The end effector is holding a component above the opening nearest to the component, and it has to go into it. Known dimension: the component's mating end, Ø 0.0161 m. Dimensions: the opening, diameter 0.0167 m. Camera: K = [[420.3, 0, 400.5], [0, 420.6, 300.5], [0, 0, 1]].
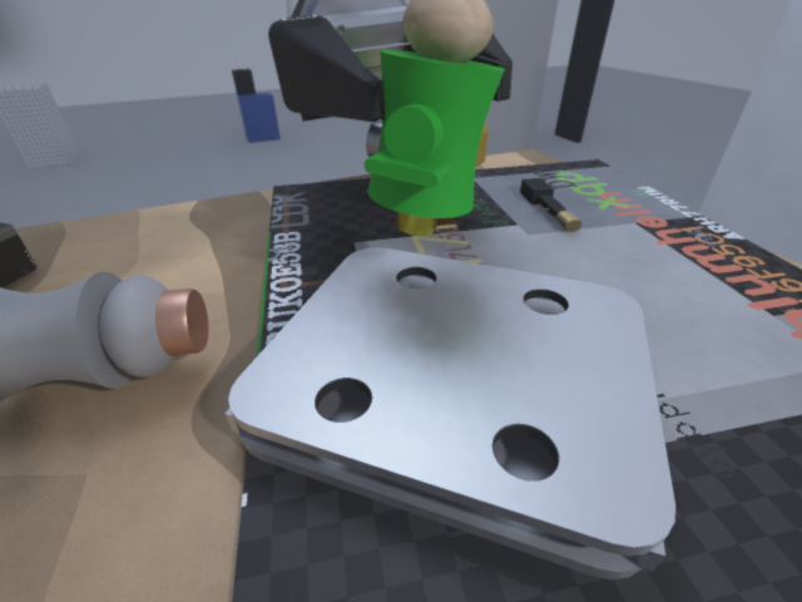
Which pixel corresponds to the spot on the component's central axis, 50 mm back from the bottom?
[437, 89]
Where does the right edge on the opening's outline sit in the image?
[436, 277]
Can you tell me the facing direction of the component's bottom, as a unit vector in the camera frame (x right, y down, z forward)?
[-0.13, 0.83, 0.55]
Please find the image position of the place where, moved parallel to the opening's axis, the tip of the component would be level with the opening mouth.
[415, 274]
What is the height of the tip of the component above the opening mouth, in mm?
22 mm
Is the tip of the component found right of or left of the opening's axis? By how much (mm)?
Left, 1 mm
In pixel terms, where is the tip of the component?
[415, 227]
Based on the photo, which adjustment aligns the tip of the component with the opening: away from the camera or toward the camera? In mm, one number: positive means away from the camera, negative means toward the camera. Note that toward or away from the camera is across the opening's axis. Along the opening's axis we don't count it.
-2
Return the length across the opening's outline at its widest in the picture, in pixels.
39 px
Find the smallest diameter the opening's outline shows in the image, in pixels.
21 px
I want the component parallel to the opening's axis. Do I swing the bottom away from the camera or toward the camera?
Away
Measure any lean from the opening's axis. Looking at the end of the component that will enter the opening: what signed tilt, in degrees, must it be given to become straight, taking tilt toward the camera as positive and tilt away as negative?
-3.1°
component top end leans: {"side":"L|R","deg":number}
{"side":"R","deg":7.7}
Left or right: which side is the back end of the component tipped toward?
Right
